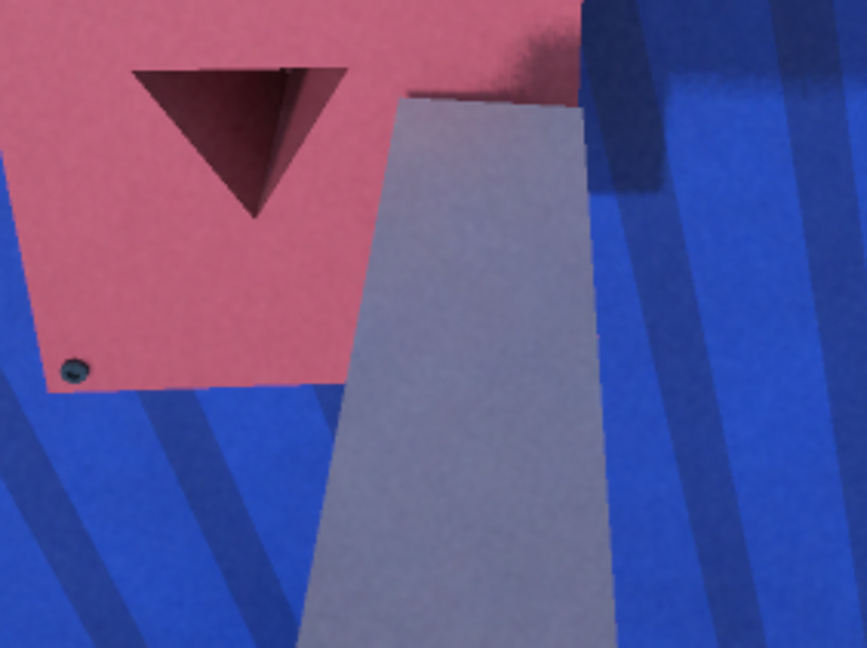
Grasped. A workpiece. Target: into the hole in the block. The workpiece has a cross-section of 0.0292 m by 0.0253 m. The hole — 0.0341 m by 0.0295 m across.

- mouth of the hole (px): (245, 121)
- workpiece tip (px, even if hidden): (488, 144)
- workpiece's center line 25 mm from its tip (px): (482, 245)
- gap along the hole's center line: 2.1 mm
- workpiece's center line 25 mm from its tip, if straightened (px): (493, 245)
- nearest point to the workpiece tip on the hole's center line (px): (243, 129)
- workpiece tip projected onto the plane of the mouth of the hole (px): (488, 136)
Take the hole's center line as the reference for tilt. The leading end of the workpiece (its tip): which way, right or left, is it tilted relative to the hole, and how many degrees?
Right, 4°
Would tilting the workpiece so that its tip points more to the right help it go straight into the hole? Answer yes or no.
no
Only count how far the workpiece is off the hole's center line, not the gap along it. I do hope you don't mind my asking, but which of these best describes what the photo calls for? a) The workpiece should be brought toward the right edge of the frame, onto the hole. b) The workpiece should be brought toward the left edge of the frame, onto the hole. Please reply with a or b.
b
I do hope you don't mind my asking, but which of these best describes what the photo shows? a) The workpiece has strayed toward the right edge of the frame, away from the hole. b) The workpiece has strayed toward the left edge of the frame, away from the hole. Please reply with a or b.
a
